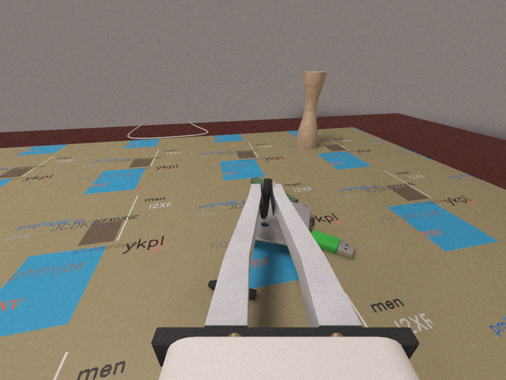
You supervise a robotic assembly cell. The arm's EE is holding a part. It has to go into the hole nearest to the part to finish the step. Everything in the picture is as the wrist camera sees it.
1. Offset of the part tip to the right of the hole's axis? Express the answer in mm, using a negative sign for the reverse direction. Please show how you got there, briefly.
Tip at [263, 218], hole at [265, 224]
Gap along the axis ≈ 10.7 mm
Pushed straight in, it lands at [263, 228]
Its miss has a component of 1.8 px to the left
Scale that way ≈ 1.15 px/mm
Offset = 1.8 / 1.15 = 1.6 mm
=> -1.6

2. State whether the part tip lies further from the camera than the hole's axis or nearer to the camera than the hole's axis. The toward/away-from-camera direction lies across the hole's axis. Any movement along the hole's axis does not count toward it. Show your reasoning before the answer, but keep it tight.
Tip at [263, 218], hole at [265, 224]
Gap along the axis ≈ 10.7 mm
Pushed straight in, it lands at [263, 228]
Its miss has a component of 4.1 px nearer to the camera
Scale that way ≈ 0.73 px/mm
Offset = 4.1 / 0.73 = 5.6 mm
=> Nearer

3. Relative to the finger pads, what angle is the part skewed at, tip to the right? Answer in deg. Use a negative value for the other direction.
-6

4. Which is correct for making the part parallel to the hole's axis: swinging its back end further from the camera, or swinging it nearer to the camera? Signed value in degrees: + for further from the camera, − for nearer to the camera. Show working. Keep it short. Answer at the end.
Tip at [263, 218]
30 mm back along its center line: [267, 183]
If it were straight, that would be at [264, 186]
The difference has a component of 4.7 px further from the camera
At about 0.61 px/mm, that's 4.7 / 0.61 = 7.7 mm
Its back end leans asin(7.7 / 30) = 15° that way, so its tip points nearer to the camera
=> -15

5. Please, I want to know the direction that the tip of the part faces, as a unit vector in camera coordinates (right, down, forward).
[-0.10, 0.96, 0.26]

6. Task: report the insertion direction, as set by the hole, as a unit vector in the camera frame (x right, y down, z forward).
[0.00, 0.87, 0.50]

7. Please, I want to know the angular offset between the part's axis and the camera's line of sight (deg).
68

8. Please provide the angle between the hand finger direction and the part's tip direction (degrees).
104
